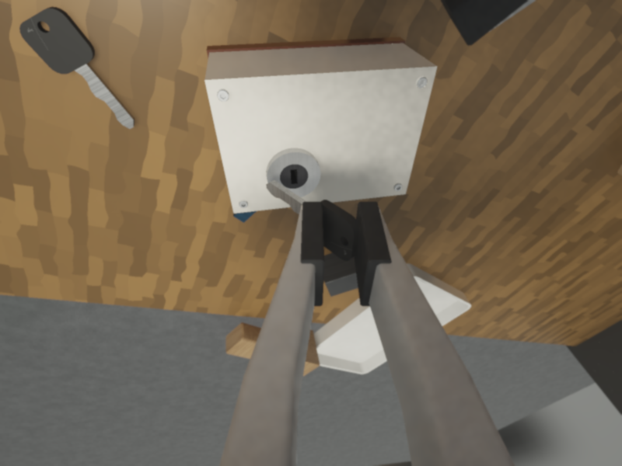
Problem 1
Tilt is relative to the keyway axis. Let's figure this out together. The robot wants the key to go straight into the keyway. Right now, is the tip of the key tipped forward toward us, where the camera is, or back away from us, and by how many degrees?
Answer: Forward toward us, 5 degrees.
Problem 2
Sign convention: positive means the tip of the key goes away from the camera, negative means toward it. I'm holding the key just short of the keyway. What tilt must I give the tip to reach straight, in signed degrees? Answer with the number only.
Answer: 5
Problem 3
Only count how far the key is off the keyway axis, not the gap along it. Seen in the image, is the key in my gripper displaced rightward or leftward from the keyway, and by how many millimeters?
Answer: Leftward, 12.1 mm
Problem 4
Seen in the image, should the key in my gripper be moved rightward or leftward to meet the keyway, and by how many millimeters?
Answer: Rightward, 12.1 mm
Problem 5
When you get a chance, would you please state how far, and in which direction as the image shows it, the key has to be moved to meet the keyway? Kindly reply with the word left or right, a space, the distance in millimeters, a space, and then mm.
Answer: right 12.1 mm
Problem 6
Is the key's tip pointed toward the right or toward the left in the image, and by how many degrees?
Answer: Toward the left, 33°
